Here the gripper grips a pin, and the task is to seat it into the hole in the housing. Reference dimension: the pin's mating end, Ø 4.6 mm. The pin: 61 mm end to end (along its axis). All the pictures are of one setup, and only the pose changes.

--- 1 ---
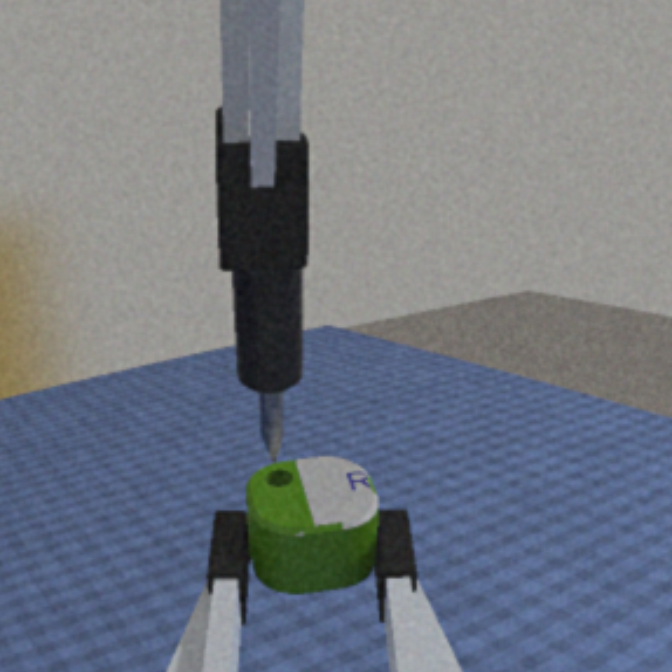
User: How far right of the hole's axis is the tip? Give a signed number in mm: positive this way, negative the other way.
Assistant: -1.0
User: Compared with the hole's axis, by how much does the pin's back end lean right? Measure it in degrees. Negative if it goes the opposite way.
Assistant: 0
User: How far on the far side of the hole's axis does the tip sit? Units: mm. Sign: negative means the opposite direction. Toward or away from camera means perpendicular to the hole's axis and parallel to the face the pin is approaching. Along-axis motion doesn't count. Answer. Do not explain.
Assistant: -1.9
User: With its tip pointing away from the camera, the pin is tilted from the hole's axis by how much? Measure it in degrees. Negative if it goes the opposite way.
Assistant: 3
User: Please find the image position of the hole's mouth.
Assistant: (279, 478)
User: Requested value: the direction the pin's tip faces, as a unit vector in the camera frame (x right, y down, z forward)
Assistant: [-0.03, 0.80, 0.60]

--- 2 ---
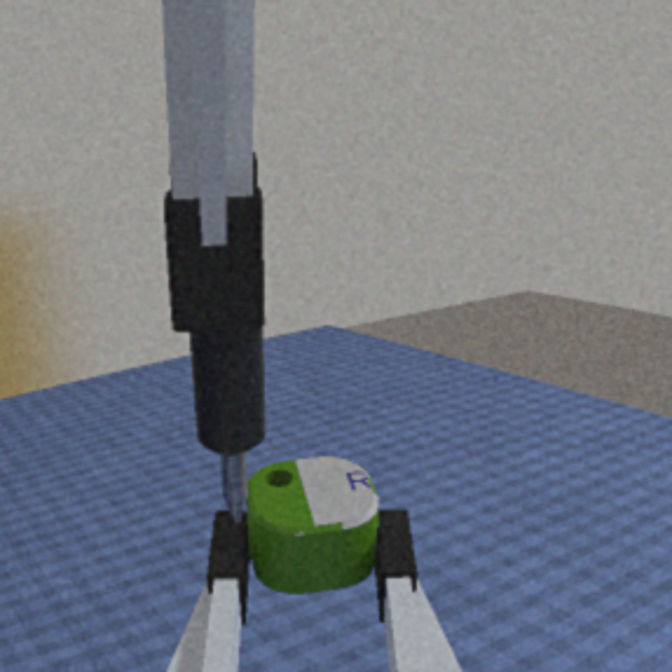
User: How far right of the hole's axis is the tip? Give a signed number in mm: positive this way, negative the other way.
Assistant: -8.4
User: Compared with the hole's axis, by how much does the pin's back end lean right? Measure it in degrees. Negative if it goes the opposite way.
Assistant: 0
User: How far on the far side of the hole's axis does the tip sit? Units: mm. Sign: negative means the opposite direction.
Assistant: -13.5
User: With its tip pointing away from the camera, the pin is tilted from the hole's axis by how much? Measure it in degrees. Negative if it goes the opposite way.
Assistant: 0
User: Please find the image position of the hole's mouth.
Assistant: (279, 478)
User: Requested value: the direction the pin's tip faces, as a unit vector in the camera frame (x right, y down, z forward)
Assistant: [-0.04, 0.82, 0.57]

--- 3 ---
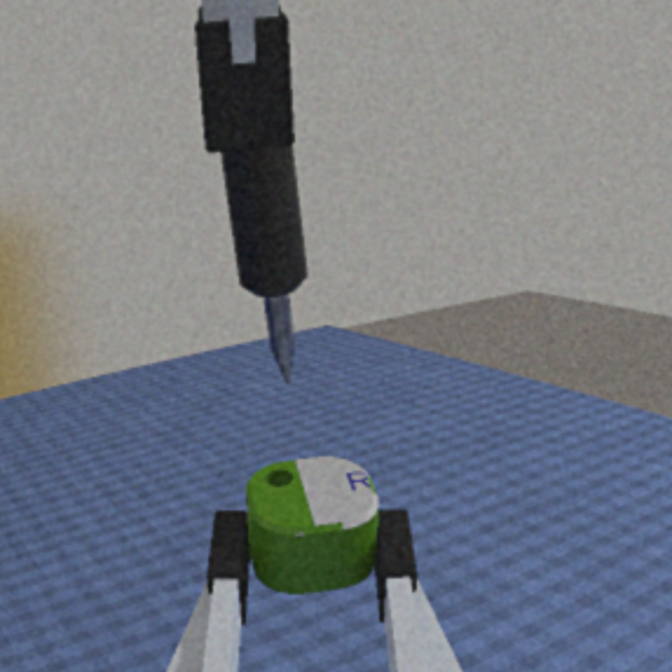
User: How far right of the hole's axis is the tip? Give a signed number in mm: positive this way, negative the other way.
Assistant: 2.0
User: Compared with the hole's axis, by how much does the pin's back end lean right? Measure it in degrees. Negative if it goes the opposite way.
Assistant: -7
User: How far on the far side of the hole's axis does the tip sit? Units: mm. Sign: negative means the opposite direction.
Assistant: -2.4
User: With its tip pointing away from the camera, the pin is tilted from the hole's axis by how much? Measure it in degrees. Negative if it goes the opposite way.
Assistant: -5
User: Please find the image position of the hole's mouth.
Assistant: (279, 478)
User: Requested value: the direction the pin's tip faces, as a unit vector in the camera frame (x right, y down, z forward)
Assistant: [0.09, 0.87, 0.49]

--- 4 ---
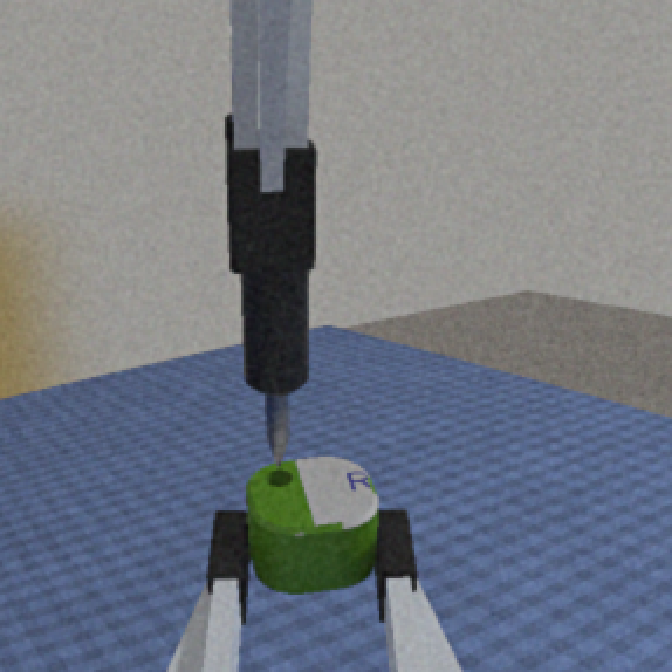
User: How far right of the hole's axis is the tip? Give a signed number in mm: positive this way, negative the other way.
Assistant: 0.0
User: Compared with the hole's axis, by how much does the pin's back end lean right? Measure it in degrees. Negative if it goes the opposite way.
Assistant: 0
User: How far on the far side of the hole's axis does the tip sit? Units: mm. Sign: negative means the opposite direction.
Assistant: 0.0
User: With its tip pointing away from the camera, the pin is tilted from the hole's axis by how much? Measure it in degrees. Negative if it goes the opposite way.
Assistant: 0
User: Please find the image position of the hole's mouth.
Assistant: (279, 478)
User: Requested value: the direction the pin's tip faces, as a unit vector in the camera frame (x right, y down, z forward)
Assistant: [-0.04, 0.83, 0.56]

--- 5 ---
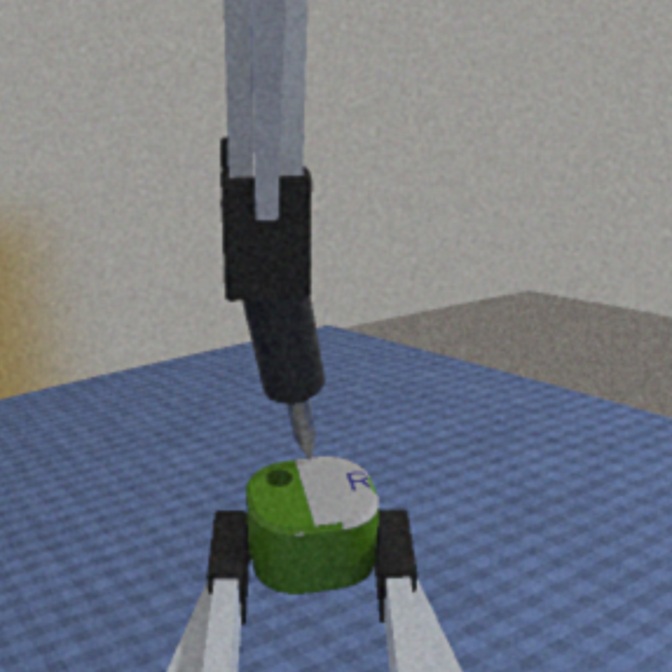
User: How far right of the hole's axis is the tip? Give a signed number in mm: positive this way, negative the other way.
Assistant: 6.1
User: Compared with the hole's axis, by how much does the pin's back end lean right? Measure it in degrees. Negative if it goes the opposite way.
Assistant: -9
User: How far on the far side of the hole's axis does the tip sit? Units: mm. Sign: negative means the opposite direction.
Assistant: 5.5
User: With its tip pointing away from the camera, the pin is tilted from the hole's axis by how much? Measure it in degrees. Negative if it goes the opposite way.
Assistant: 9
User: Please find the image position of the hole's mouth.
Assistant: (279, 478)
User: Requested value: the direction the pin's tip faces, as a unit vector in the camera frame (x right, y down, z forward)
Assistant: [0.10, 0.72, 0.68]

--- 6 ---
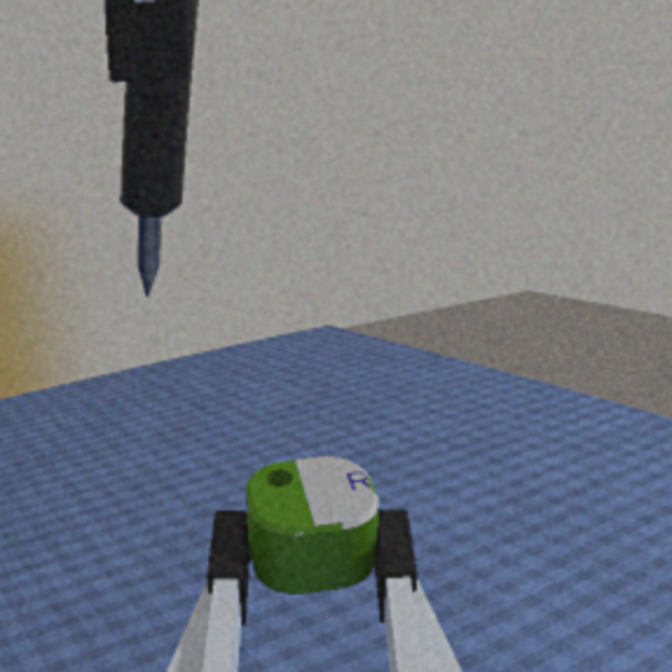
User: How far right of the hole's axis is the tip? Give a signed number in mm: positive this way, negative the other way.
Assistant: -23.4
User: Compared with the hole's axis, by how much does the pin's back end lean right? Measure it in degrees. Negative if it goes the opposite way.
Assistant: 6
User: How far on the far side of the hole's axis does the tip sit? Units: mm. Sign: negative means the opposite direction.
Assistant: 21.6
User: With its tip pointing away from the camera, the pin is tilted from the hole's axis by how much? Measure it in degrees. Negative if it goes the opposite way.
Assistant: 1
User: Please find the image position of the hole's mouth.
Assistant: (279, 478)
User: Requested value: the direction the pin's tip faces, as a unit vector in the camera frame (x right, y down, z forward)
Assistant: [-0.15, 0.82, 0.56]

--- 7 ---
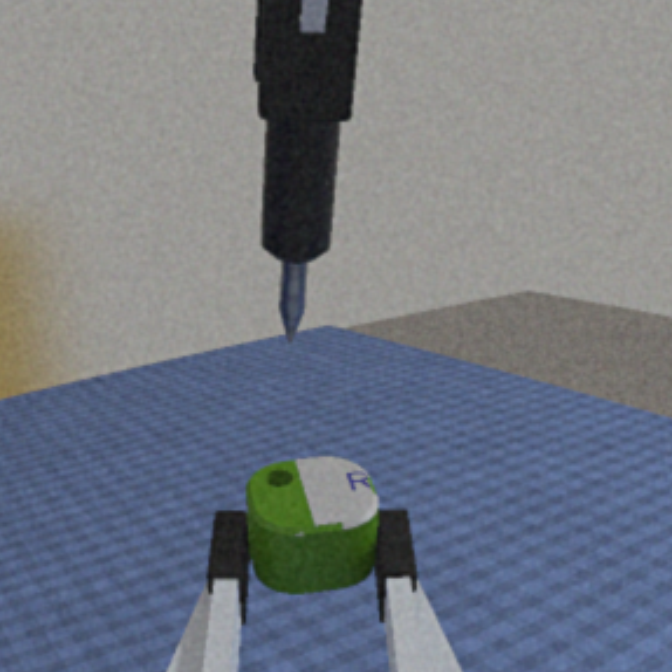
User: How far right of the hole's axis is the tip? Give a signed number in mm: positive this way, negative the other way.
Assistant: 2.5
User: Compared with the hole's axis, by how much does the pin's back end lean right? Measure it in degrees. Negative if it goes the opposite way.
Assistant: 3
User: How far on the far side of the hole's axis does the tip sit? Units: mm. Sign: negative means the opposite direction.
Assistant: 2.0
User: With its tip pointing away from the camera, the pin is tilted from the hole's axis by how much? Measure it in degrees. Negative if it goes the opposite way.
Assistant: 5
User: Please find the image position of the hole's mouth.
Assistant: (279, 478)
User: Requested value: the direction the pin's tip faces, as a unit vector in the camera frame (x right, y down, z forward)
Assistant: [-0.09, 0.78, 0.62]

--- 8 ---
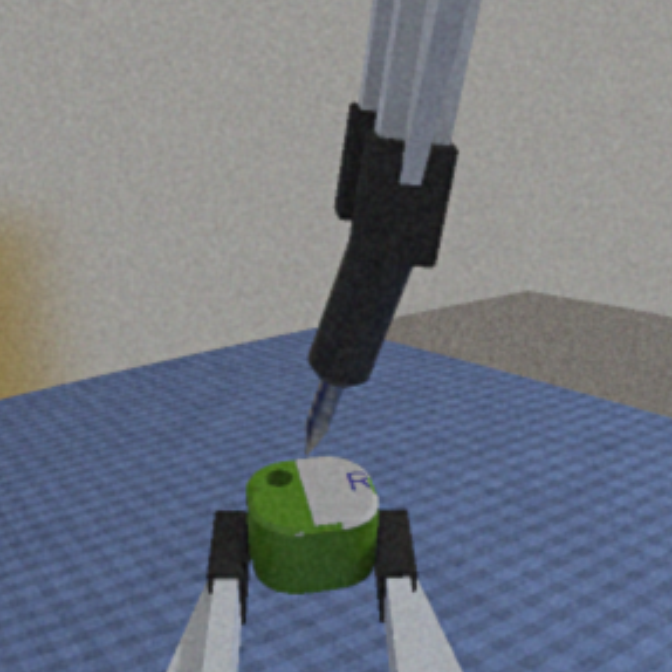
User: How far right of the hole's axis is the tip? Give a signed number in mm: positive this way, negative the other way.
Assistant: 5.3
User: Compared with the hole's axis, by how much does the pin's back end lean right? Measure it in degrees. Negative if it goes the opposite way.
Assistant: 17
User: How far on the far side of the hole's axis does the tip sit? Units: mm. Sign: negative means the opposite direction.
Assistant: -1.1
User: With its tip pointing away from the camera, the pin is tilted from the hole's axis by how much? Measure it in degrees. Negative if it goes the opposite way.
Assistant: 0
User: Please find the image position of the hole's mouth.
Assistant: (279, 478)
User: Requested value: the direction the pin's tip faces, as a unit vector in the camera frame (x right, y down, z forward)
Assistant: [-0.32, 0.80, 0.51]
